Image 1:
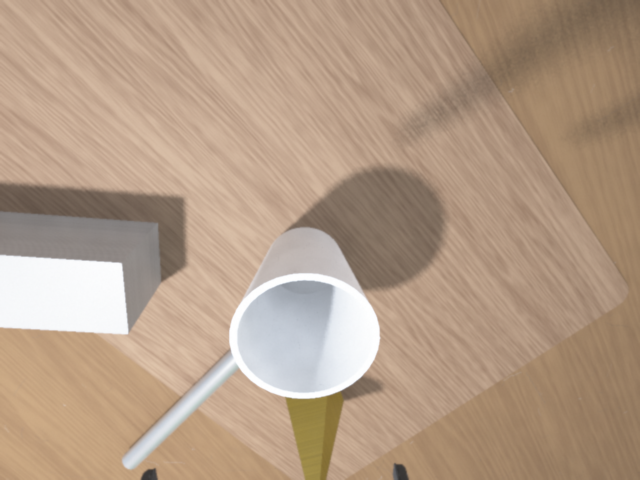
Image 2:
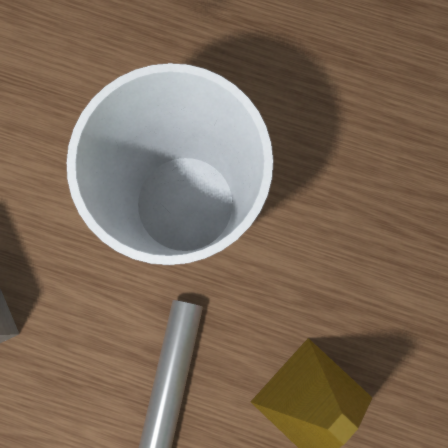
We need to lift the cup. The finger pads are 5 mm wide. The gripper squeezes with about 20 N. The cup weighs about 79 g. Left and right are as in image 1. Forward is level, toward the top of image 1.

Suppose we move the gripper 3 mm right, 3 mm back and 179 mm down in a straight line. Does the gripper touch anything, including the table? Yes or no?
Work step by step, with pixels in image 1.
Path of the gripper's tip: (276, 471) to (295, 252)
Height above the table: 202 mm to 24 mm
After 103 mm, a finger hits the cup at (361, 303).
Answer: Yes
